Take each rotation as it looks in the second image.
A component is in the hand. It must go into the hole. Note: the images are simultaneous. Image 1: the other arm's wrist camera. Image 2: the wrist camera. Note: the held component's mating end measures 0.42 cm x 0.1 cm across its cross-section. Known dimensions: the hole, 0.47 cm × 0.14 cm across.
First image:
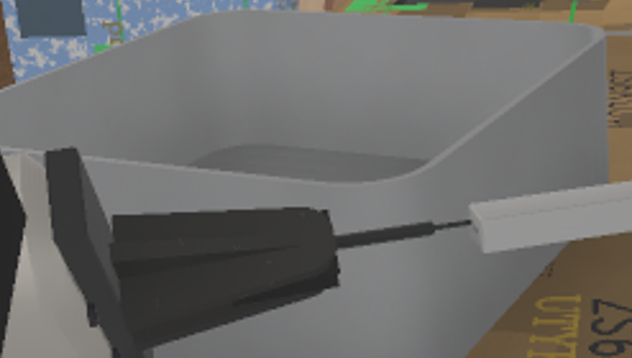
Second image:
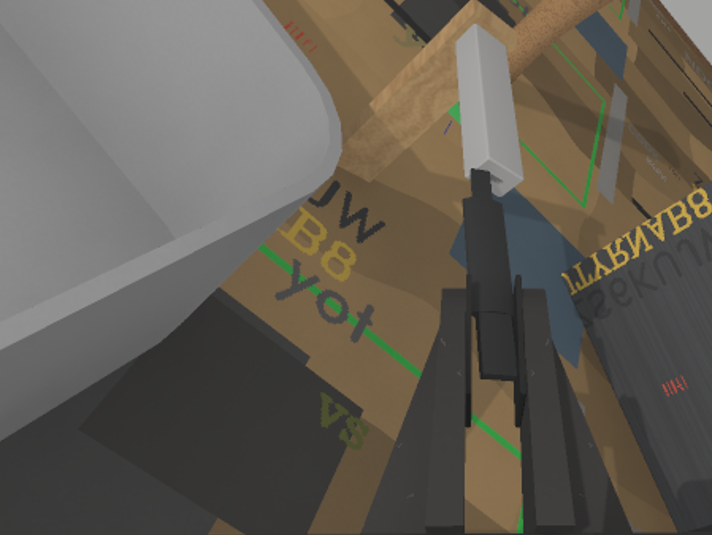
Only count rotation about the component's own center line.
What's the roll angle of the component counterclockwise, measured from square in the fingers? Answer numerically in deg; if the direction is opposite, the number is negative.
-17
